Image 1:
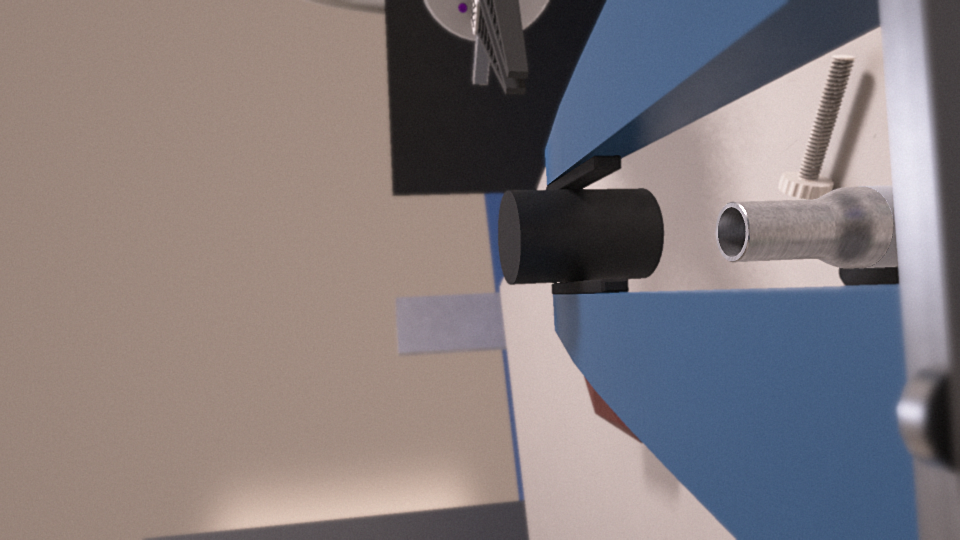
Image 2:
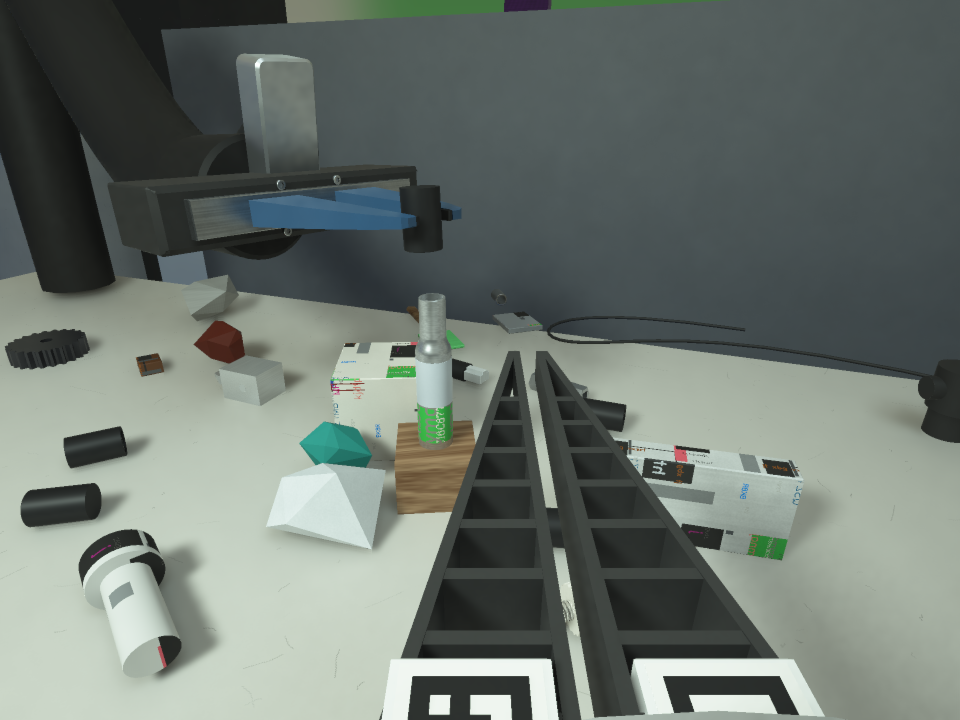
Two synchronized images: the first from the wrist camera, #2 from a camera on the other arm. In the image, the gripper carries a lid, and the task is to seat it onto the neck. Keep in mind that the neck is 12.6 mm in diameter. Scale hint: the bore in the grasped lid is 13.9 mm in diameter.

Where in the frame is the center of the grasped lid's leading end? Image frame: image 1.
[642, 233]

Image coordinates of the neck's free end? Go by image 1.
[731, 232]

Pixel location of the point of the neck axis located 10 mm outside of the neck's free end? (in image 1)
[686, 233]

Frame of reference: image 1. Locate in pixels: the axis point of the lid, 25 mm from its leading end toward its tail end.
[518, 237]

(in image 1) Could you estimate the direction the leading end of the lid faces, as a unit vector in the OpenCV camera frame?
[0.98, -0.04, 0.19]

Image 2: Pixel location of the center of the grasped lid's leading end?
[423, 249]

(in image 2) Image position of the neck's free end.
[431, 297]

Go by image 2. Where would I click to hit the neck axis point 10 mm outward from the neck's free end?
[431, 275]

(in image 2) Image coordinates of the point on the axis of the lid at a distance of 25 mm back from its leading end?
[419, 191]

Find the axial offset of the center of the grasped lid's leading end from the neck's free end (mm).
21.4 mm

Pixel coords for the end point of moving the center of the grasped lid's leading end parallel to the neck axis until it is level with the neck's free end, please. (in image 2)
[425, 295]

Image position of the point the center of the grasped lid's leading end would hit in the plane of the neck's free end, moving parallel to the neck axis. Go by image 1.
[743, 229]

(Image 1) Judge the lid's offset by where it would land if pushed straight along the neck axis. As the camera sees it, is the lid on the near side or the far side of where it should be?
the near side

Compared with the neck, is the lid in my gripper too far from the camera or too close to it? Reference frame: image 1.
It's too close to the camera.

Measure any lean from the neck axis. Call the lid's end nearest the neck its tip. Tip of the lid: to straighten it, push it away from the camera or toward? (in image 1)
Toward

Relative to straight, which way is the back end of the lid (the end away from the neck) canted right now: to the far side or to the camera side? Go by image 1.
Camera side
